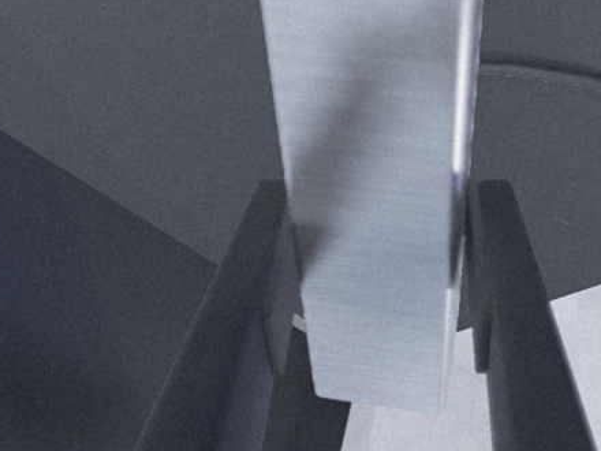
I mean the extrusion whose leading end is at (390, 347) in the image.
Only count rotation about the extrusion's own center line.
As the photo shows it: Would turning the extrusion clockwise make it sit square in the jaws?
No
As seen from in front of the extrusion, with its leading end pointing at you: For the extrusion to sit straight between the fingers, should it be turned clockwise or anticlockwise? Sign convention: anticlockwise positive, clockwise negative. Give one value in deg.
-9
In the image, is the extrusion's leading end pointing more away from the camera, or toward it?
Away
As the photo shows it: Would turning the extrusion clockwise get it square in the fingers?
No
